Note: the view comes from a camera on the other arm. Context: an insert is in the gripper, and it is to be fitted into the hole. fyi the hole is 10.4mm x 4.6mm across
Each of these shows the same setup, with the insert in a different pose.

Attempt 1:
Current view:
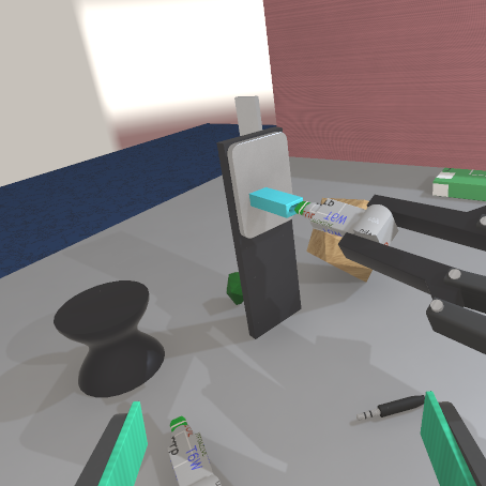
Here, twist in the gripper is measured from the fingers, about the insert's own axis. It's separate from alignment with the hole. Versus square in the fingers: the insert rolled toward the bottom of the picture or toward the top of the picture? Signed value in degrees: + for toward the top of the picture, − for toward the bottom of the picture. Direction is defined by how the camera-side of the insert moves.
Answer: 0

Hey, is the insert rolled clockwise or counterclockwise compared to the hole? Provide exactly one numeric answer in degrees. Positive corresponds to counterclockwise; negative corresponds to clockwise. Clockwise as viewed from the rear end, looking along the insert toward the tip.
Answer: +28

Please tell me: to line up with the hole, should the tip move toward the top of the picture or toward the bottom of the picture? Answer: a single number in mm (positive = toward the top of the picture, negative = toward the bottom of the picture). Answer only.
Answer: -1.2

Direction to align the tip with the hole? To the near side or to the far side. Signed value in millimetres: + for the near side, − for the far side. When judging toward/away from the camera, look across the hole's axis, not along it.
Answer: -3.3
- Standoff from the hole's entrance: 5.1 mm

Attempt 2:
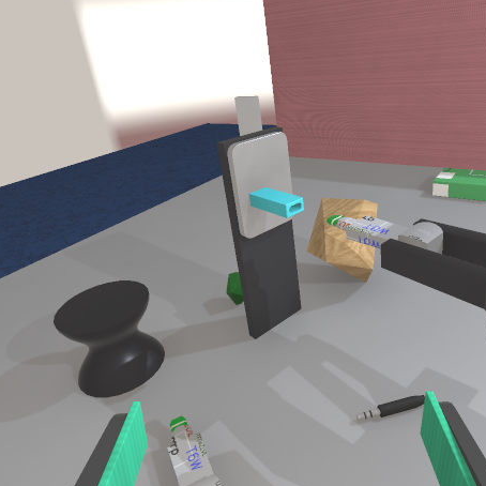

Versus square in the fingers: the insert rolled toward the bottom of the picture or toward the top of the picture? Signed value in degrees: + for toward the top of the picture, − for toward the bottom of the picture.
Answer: 0

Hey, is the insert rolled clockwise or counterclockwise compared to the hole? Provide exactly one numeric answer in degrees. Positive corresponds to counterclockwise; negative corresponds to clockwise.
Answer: 0

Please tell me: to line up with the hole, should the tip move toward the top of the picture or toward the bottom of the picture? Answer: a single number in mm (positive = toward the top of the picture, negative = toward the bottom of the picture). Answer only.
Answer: 0.0

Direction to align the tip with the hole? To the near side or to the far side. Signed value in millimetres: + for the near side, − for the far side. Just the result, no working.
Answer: 0.0
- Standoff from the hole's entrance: 28.6 mm

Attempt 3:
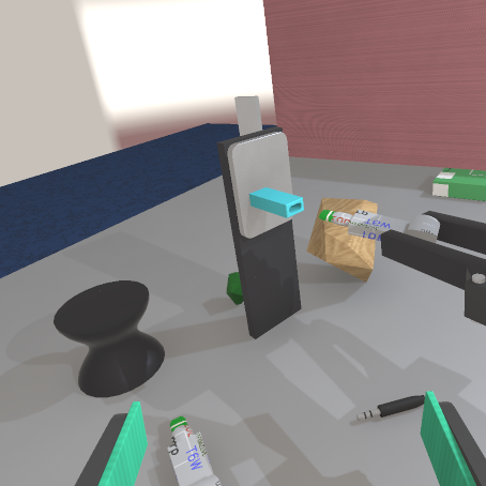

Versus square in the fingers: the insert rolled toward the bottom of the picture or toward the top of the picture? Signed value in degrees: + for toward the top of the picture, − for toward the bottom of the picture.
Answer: +3

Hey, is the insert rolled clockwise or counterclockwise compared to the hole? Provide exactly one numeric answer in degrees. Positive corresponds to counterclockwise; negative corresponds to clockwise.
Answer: 0

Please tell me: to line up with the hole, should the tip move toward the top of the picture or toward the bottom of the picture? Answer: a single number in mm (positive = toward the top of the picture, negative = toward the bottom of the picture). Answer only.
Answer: -1.0

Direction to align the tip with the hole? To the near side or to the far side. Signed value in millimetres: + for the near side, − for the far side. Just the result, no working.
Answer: -2.5
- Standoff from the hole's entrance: 23.0 mm

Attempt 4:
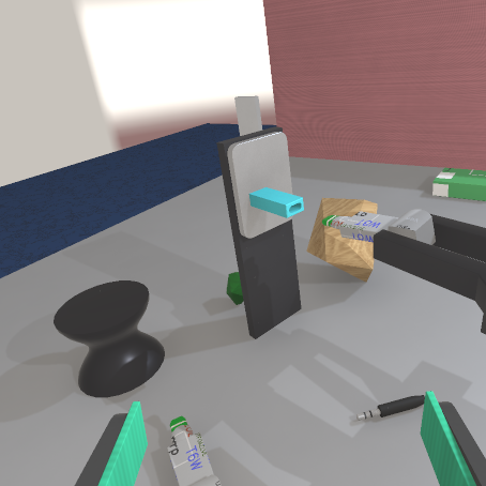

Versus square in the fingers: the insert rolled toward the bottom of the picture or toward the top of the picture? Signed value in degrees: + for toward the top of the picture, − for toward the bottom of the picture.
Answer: -6

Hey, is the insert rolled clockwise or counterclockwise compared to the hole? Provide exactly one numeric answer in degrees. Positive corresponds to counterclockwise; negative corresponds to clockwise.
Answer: +7

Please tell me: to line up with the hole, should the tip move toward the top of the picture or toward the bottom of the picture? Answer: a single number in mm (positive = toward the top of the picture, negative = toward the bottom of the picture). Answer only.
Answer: +1.3

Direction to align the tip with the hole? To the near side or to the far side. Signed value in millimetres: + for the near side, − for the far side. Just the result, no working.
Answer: +1.0
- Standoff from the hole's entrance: 24.8 mm

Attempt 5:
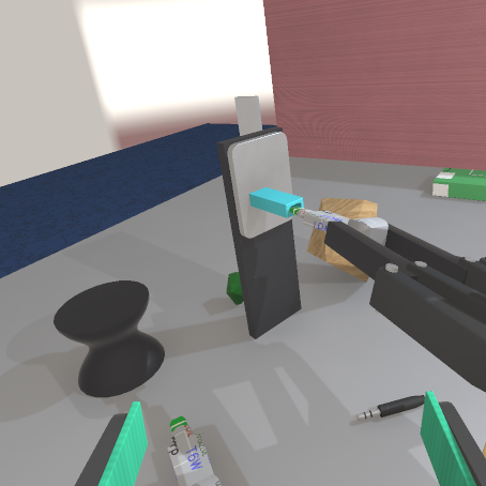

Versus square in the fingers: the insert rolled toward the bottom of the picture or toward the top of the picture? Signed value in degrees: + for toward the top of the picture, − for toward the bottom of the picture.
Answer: 0

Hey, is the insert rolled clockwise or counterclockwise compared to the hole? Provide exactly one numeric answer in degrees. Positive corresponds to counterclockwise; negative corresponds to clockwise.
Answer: -16

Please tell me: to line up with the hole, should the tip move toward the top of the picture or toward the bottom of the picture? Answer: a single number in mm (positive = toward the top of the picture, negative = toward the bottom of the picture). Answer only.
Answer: +1.2

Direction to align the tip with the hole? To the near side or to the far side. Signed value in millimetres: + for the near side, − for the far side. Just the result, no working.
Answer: -1.3
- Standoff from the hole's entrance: 0.3 mm

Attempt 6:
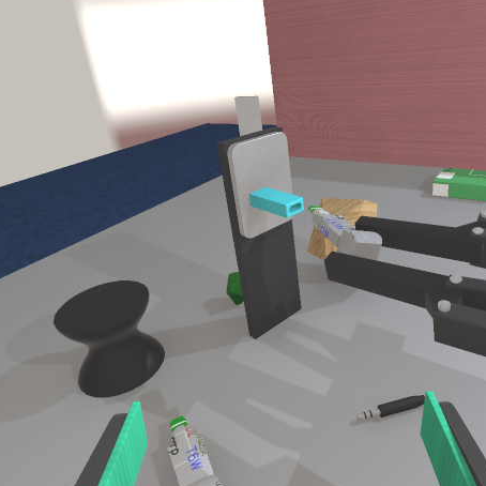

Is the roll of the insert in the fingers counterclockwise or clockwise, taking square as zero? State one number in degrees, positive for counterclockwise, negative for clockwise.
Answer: -29

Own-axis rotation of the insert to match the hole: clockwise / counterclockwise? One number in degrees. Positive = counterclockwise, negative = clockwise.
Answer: +18

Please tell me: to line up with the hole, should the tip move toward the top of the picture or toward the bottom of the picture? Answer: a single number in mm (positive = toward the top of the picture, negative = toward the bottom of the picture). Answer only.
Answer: -3.2

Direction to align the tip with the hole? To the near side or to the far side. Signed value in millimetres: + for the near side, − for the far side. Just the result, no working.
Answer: +9.0
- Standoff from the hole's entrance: 6.4 mm

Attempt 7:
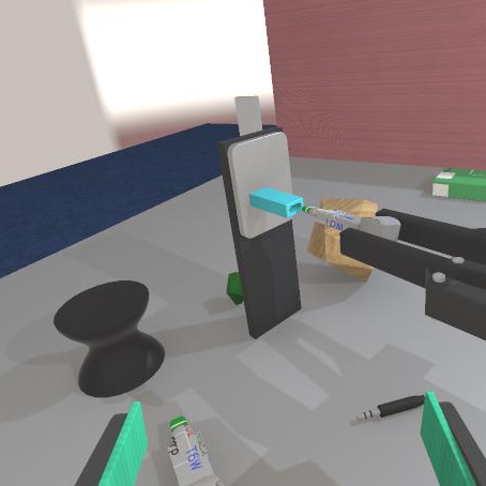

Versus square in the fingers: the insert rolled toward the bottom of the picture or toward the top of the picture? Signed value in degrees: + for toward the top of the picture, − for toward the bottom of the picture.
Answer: +18

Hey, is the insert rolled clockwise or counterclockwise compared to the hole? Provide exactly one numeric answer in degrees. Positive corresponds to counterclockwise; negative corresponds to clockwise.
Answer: -18

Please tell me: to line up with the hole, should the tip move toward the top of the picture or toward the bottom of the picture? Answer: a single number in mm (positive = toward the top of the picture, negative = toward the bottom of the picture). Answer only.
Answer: -1.5

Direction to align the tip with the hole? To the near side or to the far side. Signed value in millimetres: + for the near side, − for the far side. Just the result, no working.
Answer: +5.1
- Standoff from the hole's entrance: 3.6 mm

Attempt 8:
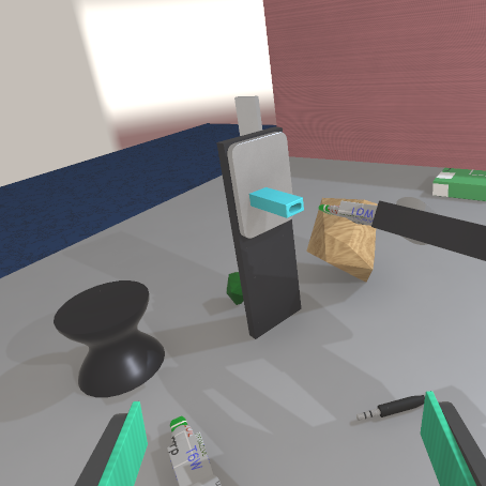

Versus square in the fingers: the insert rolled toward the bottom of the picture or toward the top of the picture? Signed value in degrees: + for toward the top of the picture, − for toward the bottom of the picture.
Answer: +8

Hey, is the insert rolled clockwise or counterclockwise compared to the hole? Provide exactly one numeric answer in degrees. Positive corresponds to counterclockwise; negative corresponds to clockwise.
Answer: -39

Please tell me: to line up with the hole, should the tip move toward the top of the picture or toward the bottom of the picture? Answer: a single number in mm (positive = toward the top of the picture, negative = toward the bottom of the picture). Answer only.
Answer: -3.9

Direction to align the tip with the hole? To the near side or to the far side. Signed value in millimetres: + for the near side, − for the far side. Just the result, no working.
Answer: -6.7
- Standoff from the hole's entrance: 26.4 mm
